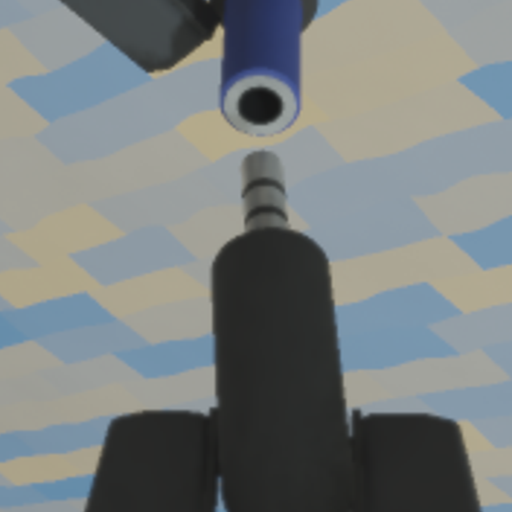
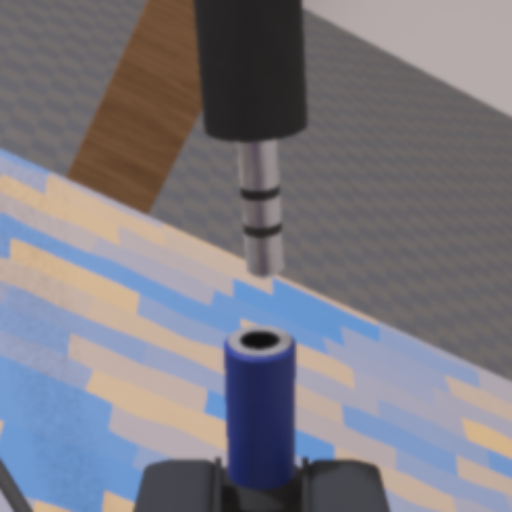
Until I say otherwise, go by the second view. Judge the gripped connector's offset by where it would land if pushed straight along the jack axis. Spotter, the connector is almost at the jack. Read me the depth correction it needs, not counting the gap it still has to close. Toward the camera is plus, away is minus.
+1.0 mm
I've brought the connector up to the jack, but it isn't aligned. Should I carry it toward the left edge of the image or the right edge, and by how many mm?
The left edge, 0.6 mm
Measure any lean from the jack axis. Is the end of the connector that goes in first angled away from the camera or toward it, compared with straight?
toward
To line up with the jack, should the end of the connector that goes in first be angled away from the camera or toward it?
away
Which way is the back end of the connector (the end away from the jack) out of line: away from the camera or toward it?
Away from the camera
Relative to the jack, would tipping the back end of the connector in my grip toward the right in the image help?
Yes
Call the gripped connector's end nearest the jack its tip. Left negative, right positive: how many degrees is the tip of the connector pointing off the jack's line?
2.8°
